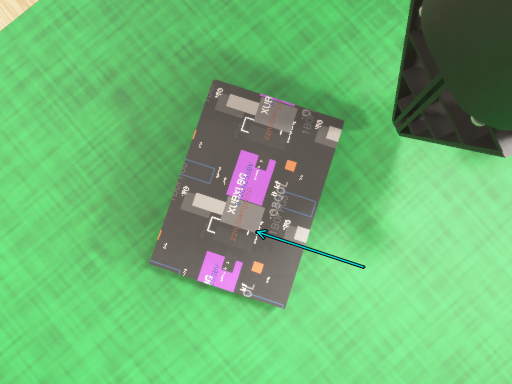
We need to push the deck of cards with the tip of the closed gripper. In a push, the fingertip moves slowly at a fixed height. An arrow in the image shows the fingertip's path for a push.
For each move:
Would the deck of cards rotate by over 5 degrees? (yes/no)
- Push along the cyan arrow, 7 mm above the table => yes
